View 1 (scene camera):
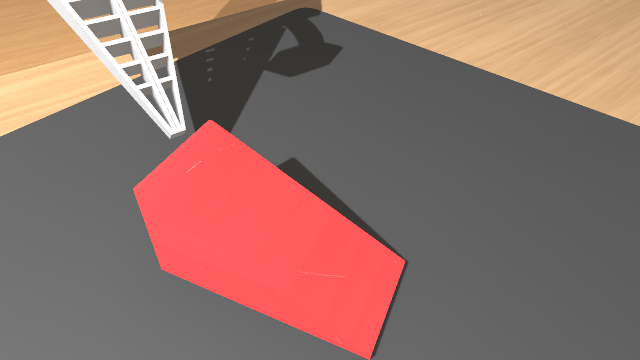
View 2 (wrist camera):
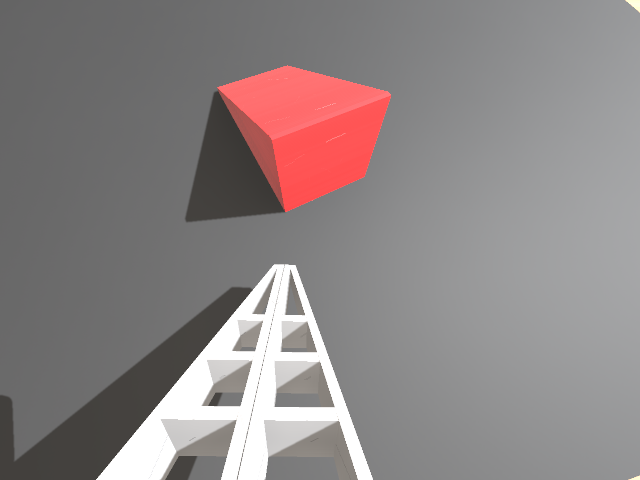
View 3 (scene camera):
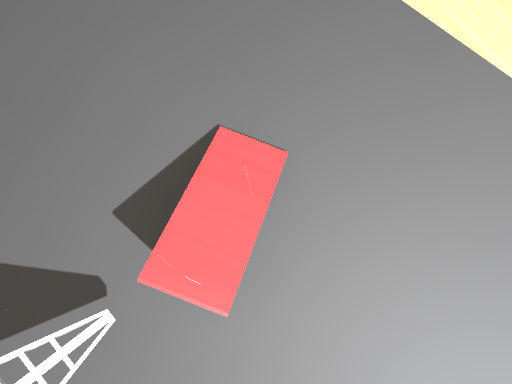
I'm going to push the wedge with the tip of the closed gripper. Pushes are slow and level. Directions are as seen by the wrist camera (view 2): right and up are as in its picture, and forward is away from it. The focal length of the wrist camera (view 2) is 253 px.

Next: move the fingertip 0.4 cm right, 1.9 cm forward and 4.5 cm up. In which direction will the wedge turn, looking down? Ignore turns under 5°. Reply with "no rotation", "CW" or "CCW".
no rotation

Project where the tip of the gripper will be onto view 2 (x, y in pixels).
(299, 167)

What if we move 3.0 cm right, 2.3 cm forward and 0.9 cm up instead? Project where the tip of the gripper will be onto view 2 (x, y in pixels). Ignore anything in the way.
(357, 246)

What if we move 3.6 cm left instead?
(190, 272)

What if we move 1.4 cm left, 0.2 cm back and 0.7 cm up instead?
(245, 253)
